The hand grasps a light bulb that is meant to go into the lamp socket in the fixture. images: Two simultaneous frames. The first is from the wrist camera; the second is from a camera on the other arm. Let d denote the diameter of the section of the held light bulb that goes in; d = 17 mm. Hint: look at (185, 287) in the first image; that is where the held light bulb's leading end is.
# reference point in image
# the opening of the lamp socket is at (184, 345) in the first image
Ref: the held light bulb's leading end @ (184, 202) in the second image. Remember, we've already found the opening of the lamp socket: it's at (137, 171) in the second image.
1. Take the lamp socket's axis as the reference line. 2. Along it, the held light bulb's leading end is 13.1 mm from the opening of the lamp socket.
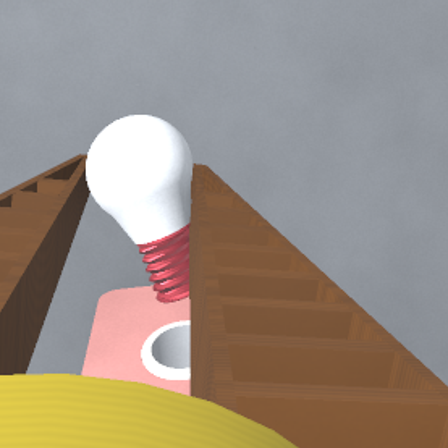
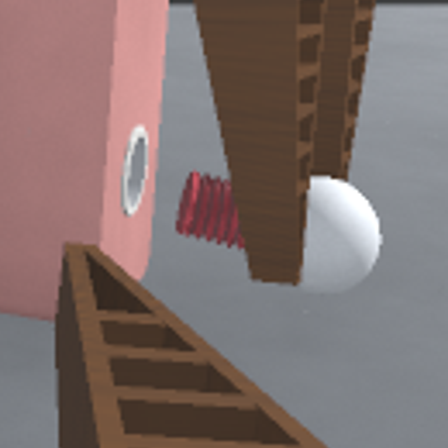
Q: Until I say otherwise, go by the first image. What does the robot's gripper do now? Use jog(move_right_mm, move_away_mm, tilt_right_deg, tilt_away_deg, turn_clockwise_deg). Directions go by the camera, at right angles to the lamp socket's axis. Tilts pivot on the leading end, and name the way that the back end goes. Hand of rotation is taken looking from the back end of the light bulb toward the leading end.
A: jog(-1.3, -5.8, 17, -11, 0)
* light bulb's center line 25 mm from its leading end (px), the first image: (153, 203)
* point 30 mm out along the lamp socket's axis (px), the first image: (177, 239)
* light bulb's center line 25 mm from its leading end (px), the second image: (280, 225)
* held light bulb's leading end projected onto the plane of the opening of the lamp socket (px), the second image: (134, 194)
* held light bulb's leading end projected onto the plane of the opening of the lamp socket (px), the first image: (188, 331)

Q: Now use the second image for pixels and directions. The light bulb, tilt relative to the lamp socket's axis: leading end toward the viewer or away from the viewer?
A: toward

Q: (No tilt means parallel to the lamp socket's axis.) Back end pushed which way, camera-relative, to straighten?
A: Toward the camera.
